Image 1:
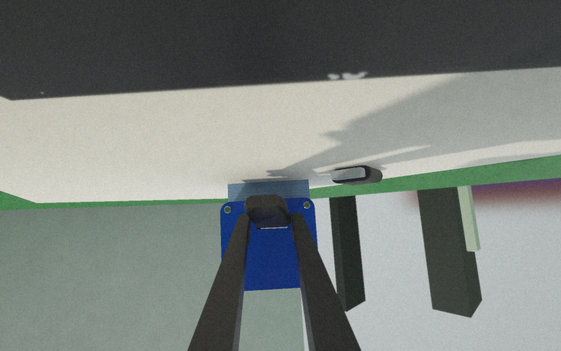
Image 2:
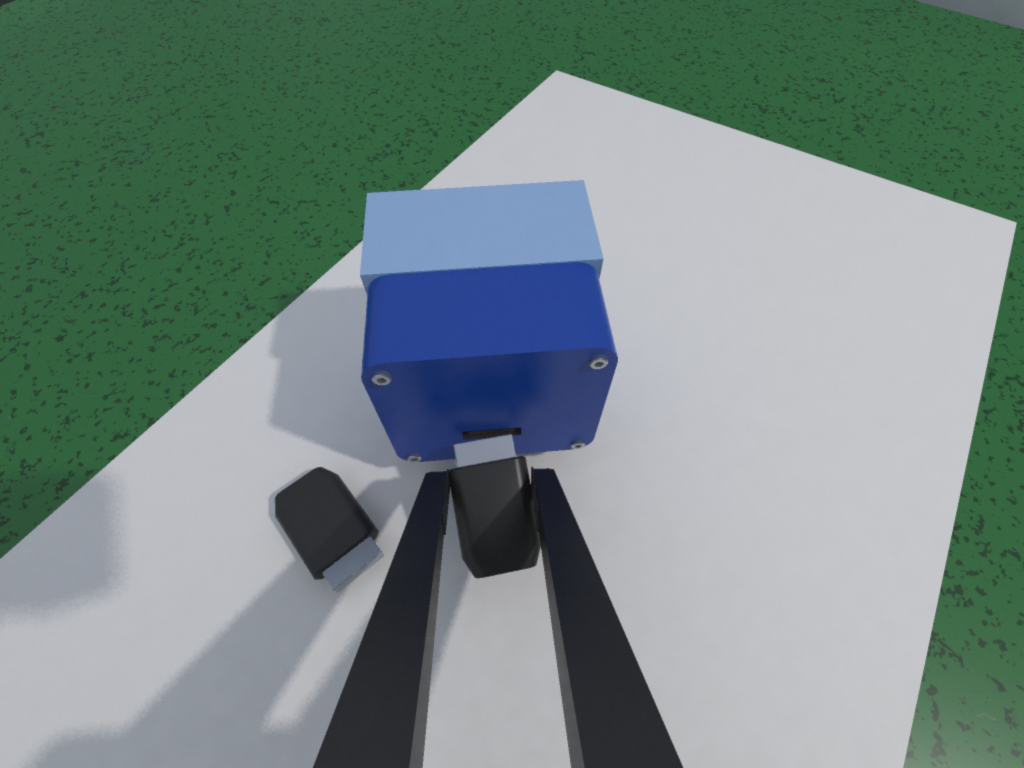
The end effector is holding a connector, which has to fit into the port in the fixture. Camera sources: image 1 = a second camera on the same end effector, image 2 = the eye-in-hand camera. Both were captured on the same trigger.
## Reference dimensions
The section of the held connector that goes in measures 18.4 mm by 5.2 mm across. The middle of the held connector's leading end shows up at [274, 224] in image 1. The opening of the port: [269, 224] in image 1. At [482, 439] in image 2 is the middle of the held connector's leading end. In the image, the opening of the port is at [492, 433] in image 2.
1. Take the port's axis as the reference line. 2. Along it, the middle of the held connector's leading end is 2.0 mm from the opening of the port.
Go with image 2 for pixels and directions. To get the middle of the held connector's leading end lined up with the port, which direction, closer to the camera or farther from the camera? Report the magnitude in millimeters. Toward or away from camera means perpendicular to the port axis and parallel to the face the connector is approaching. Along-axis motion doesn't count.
0.1 mm farther
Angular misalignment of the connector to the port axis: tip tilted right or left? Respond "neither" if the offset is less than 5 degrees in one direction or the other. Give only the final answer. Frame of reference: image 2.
Left
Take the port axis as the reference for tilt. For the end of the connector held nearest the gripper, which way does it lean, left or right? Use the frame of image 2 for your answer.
right
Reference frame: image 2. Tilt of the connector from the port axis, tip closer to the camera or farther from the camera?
Closer
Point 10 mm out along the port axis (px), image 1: [268, 225]
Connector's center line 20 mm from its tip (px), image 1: [269, 214]
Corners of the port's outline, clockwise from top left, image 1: [255, 221], [283, 219], [283, 228], [256, 229]
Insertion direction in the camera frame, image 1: [0.01, 0.13, 0.99]
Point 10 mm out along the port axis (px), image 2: [494, 462]
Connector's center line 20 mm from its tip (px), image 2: [493, 503]
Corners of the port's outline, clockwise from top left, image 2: [461, 431], [521, 427], [521, 435], [463, 439]
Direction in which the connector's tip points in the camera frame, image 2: [-0.18, -0.97, 0.14]
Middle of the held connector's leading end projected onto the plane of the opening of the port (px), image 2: [482, 434]
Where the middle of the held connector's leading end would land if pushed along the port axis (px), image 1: [274, 224]
